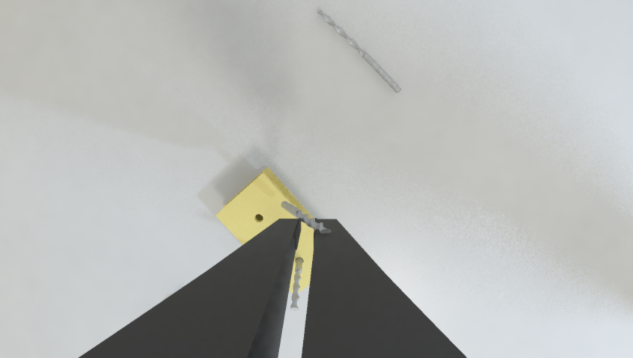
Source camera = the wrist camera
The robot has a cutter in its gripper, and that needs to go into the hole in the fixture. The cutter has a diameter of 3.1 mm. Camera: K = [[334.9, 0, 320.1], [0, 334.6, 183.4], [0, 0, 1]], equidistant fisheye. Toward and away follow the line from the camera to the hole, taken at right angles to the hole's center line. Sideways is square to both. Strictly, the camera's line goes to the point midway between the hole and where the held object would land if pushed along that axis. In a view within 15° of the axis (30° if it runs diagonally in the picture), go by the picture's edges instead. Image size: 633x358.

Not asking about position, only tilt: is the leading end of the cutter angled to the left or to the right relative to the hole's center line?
left
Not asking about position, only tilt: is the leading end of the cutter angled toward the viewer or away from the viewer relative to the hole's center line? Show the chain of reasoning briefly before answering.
Leading end at (284, 204)
50 mm back along its center line: (322, 229)
If it were straight, that would be at (268, 256)
The difference has a component of 41.7 px toward the viewer
At about 3.35 px/mm, that's 41.7 / 3.35 = 12.4 mm
Its rear end leans asin(12.4 / 50) = 14° that way, so its leading end points away from the viewer
Answer: away
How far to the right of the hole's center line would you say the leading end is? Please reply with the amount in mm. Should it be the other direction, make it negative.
7.9
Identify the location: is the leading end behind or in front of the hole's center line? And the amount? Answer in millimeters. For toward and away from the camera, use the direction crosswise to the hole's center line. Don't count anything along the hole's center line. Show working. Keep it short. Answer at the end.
Leading end at (284, 204), hole at (258, 218)
Gap along the axis ≈ 7.3 mm
Pushed straight in, it lands at (286, 199)
Its miss has a component of 27.6 px toward the viewer
Scale that way ≈ 2.14 px/mm
Offset = 27.6 / 2.14 = 12.9 mm
Answer: 12.9 mm in front
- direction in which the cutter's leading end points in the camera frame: [-0.31, -0.08, 0.95]
